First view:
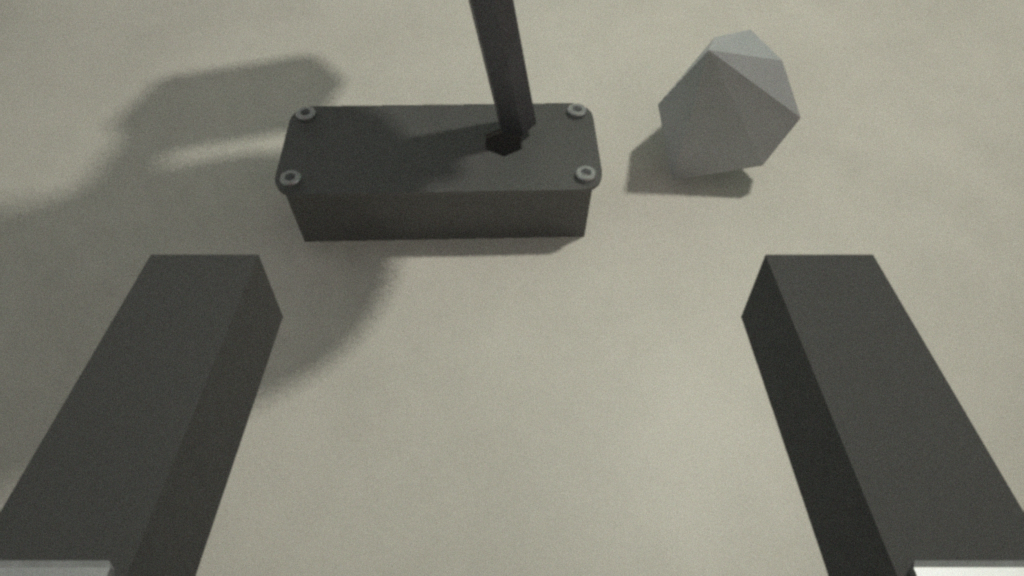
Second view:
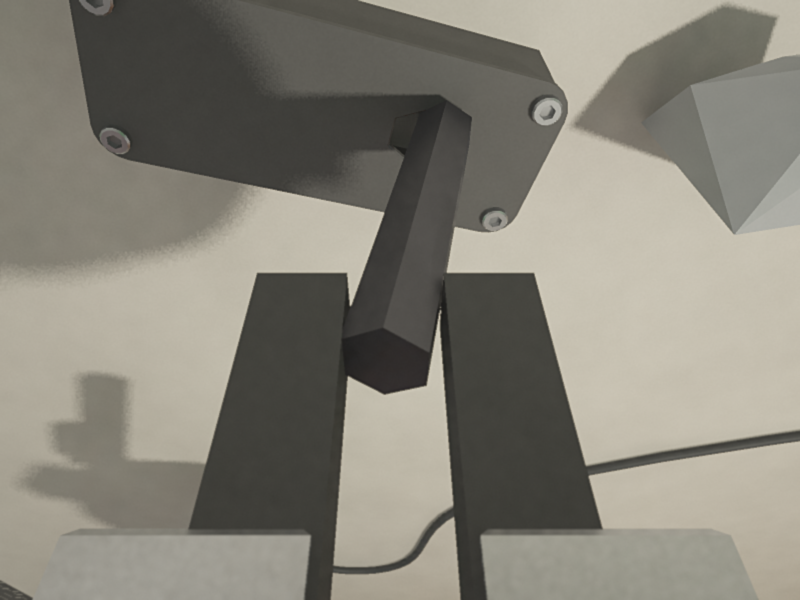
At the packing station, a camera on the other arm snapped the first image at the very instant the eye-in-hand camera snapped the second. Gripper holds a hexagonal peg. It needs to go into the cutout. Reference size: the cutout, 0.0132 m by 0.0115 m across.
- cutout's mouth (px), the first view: [503, 141]
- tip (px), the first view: [517, 122]
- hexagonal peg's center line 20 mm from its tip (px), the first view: [506, 71]
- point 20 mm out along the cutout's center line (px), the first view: [503, 91]
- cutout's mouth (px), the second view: [416, 138]
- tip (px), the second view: [444, 129]
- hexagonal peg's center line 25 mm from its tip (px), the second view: [429, 188]
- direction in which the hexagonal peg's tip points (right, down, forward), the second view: [0.18, -0.67, 0.72]
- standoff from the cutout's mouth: 0.0033 m
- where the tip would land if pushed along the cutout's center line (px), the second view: [443, 122]
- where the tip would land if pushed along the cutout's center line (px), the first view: [517, 130]

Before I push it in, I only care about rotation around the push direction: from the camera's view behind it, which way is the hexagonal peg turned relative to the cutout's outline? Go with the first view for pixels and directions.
Counterclockwise

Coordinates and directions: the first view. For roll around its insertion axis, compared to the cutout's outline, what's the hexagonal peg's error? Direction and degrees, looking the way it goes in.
Counterclockwise 14°

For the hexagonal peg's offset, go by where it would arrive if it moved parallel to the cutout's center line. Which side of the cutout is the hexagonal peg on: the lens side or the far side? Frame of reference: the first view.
the far side

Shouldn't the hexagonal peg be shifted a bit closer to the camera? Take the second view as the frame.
No

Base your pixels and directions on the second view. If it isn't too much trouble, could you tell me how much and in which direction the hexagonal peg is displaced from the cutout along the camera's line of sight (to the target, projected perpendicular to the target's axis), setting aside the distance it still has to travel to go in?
3.1 mm toward the camera
